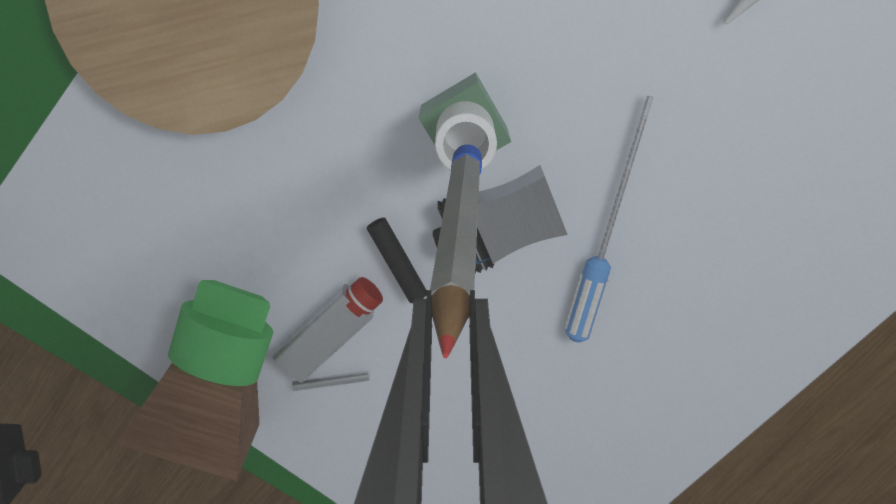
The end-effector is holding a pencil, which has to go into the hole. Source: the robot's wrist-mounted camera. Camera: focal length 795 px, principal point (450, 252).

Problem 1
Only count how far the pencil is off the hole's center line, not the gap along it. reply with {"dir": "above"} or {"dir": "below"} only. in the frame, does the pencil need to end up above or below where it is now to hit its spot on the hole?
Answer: {"dir": "below"}

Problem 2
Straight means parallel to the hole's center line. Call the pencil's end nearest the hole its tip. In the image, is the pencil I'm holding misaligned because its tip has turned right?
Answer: Yes
